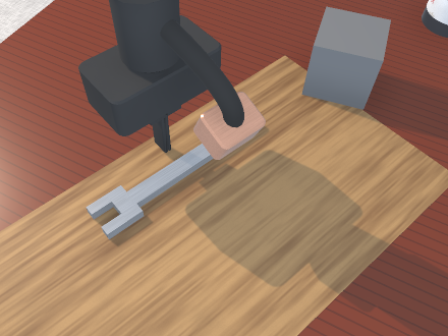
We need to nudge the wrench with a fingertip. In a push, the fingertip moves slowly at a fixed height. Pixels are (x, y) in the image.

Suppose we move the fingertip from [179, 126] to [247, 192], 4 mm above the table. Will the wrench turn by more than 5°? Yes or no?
Yes
